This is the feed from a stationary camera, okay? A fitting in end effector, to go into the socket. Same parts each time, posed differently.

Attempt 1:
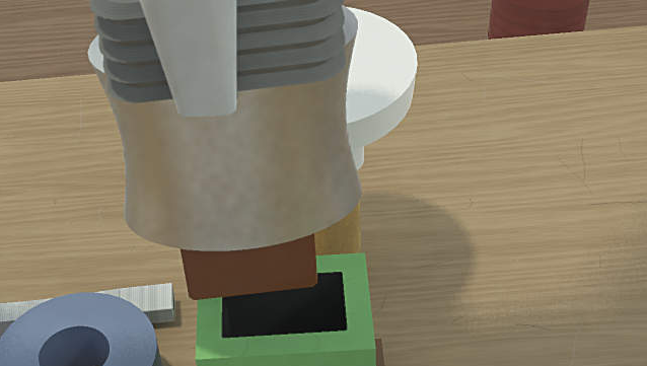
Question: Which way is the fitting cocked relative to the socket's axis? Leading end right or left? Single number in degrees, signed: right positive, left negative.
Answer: 0
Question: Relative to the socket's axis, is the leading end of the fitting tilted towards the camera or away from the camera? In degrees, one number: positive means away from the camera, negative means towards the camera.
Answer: 0
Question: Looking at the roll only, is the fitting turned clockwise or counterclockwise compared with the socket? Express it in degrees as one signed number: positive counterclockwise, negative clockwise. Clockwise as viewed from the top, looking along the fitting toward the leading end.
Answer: 4
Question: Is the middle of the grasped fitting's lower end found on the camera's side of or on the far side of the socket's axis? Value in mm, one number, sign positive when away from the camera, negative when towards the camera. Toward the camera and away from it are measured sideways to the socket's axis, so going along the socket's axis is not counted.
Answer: 0.5
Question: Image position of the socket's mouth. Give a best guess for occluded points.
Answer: (283, 304)
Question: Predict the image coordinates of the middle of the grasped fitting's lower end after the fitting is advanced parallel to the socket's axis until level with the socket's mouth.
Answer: (255, 305)
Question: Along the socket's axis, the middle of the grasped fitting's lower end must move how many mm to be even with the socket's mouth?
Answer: 14.7 mm

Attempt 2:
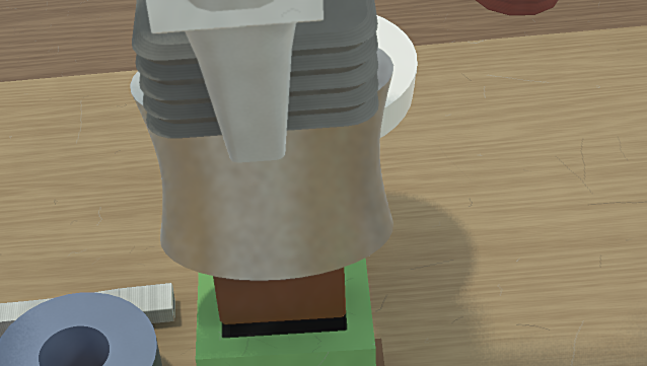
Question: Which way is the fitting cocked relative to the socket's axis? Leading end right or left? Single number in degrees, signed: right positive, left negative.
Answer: 0
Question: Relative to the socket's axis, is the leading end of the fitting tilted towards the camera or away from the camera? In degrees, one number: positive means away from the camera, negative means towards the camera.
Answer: 0
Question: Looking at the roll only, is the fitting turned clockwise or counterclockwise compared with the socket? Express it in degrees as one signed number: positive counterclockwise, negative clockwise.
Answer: 0
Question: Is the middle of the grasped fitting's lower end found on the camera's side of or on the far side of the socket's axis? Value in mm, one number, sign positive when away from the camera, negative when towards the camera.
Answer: 0.0
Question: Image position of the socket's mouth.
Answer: (283, 304)
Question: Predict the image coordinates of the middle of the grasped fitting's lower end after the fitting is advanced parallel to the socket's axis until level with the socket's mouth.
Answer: (283, 304)
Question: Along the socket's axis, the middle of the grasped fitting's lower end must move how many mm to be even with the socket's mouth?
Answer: 4.4 mm

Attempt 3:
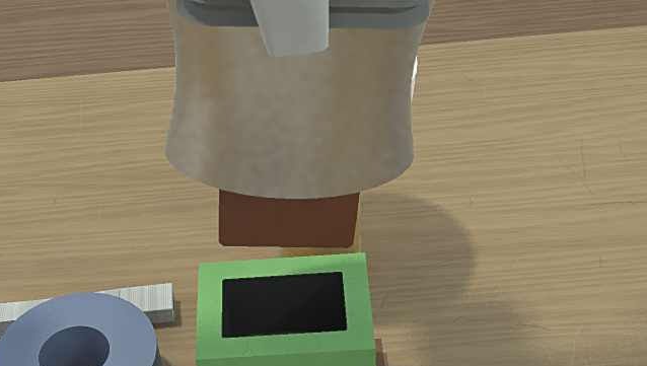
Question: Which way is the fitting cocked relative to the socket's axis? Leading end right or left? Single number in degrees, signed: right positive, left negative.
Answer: -6
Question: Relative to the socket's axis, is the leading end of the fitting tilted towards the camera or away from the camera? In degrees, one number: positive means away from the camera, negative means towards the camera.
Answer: 1
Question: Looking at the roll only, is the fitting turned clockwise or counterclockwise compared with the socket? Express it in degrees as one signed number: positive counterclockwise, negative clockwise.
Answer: 0
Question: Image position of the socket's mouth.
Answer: (283, 304)
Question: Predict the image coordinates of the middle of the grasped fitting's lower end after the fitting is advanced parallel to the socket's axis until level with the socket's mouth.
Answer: (292, 303)
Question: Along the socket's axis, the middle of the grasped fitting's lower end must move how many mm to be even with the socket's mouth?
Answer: 29.6 mm

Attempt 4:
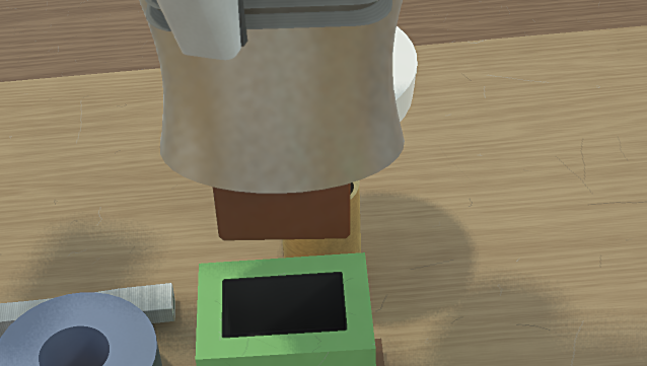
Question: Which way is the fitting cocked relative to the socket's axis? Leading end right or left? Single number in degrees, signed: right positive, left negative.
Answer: -1
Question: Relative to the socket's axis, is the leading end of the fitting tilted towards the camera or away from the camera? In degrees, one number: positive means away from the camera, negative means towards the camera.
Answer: 2
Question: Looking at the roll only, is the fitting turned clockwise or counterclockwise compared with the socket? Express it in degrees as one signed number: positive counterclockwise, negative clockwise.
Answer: -3
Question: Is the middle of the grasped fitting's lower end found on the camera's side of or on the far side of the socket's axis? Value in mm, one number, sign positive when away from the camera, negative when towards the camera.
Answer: 5.6
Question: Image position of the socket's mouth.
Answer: (283, 304)
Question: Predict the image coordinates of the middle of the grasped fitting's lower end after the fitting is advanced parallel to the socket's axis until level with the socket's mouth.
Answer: (292, 287)
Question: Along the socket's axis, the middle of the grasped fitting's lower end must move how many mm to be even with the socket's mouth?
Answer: 26.7 mm

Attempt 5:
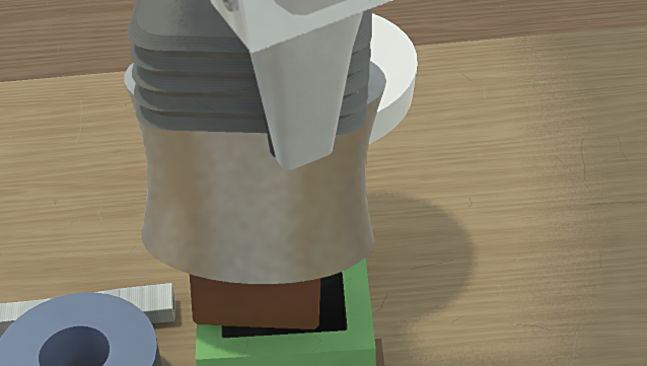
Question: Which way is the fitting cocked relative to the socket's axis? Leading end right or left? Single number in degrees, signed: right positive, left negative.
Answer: -4
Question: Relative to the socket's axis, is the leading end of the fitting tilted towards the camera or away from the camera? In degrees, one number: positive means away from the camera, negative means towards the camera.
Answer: -1
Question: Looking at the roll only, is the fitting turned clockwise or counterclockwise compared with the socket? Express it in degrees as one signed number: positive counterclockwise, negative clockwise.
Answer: -4
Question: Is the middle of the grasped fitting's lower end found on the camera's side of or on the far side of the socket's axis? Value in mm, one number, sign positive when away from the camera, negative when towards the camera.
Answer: -0.5
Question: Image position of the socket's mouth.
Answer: (283, 304)
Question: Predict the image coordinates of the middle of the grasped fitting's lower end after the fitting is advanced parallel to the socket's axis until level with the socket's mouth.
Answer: (259, 308)
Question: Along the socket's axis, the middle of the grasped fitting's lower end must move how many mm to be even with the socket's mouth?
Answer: 3.4 mm

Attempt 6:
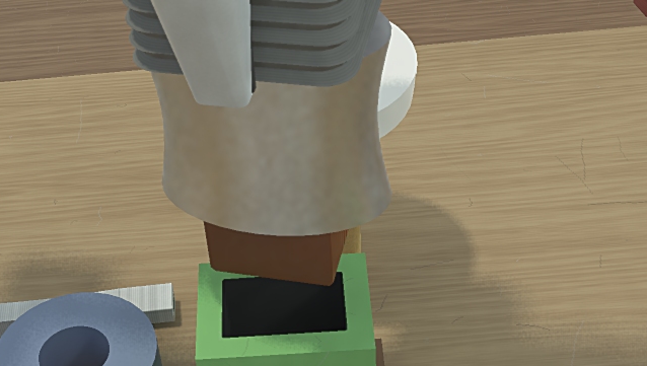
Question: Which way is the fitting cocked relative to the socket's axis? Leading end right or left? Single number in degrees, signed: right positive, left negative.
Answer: 0
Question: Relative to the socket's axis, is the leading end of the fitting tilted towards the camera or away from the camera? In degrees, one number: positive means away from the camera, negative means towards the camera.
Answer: 0
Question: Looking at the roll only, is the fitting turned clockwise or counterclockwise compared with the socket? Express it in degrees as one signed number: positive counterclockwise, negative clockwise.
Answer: -15
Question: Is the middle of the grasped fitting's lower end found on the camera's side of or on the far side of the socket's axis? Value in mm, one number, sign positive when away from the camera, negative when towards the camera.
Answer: 6.4
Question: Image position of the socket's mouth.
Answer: (283, 304)
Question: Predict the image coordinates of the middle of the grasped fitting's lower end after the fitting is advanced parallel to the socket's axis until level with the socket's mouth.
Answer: (284, 285)
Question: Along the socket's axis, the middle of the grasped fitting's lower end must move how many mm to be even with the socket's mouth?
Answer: 12.6 mm

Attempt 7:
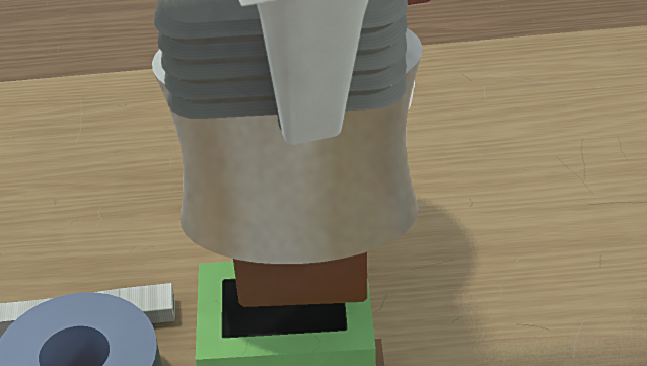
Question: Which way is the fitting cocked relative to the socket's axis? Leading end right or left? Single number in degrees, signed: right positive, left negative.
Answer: 0
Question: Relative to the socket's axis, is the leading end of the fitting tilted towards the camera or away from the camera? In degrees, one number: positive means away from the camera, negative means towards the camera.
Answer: 1
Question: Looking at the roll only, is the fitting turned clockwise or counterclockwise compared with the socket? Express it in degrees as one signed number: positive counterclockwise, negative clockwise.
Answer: -2
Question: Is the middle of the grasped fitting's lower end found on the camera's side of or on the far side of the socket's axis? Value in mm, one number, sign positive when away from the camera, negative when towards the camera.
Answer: -0.4
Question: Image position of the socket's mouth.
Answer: (283, 304)
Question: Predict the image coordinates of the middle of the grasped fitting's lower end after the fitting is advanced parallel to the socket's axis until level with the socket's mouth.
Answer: (305, 303)
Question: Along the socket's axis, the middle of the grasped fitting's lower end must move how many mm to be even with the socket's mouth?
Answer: 10.2 mm

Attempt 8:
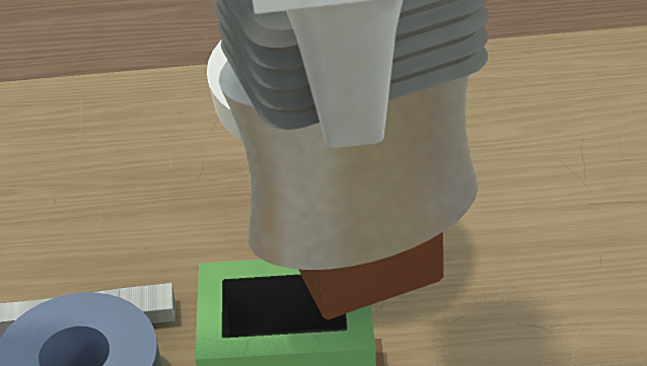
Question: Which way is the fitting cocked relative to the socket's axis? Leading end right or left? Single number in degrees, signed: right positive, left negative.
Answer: 2
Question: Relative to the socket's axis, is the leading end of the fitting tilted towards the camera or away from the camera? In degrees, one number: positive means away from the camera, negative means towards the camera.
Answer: 1
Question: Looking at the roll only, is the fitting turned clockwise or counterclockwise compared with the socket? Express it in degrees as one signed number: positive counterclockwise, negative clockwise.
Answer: 18
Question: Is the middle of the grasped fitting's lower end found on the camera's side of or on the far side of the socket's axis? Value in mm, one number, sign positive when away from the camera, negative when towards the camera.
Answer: -2.3
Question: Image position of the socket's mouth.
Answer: (283, 304)
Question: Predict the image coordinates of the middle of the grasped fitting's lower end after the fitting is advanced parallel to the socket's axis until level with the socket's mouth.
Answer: (369, 306)
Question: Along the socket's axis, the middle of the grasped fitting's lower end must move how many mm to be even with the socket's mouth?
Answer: 11.7 mm
